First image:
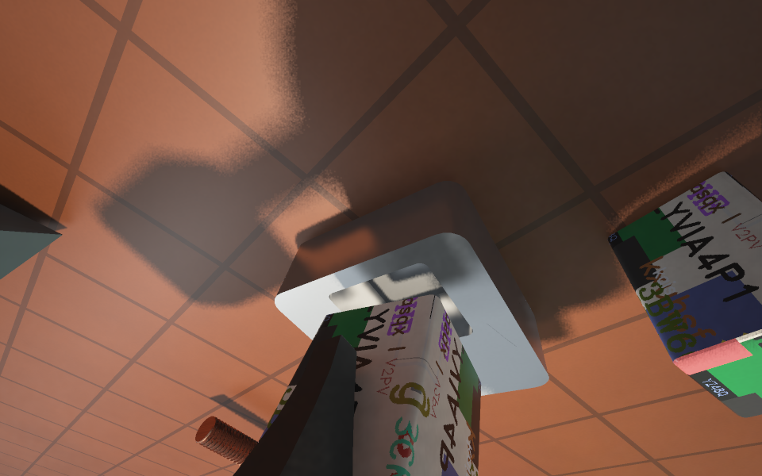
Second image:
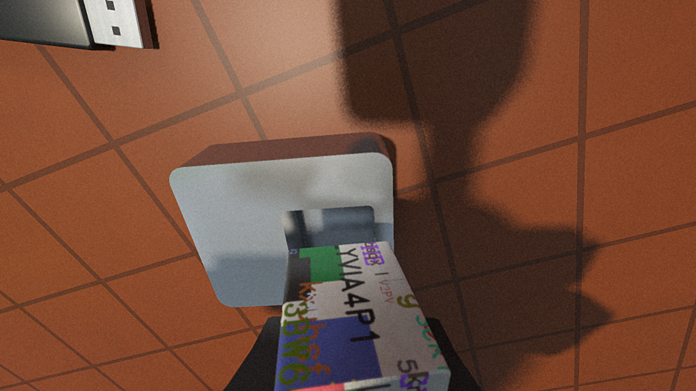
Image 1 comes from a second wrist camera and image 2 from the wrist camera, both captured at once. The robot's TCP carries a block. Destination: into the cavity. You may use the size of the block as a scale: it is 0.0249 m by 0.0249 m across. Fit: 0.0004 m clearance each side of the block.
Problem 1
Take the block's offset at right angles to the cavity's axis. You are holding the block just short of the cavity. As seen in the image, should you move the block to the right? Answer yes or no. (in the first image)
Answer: No
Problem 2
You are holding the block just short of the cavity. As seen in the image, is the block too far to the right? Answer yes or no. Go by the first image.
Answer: Yes
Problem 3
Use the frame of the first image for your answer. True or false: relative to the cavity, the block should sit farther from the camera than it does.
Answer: True
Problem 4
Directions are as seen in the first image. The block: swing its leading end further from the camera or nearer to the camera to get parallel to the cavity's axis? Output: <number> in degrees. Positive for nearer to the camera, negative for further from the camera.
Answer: +6
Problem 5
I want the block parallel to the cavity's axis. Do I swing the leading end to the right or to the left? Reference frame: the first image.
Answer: Left
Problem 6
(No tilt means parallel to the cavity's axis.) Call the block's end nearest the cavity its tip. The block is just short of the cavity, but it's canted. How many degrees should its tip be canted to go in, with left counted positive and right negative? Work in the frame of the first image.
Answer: +7°
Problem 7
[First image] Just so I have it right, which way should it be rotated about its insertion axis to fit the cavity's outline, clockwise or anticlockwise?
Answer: Anticlockwise
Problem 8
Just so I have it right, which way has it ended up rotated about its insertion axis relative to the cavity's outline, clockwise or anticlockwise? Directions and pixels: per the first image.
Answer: Clockwise
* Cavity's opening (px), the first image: [401, 314]
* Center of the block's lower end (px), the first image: [402, 349]
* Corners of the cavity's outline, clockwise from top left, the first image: [325, 295], [424, 261], [475, 333], [383, 355]
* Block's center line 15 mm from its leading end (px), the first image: [384, 418]
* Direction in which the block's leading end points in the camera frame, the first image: [0.26, -0.53, 0.81]
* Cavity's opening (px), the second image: [331, 246]
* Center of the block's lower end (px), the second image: [340, 284]
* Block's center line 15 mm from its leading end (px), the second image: [348, 333]
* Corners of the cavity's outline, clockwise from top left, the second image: [279, 211], [374, 205], [377, 277], [295, 281]
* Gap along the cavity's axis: 12.0 mm
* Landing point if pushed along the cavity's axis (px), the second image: [342, 254]
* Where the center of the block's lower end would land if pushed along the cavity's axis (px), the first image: [407, 303]
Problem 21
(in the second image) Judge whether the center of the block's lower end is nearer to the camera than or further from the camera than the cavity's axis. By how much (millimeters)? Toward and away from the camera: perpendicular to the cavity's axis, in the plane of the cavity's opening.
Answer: Further, 2.7 mm
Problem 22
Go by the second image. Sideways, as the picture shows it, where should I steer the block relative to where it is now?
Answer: Further left
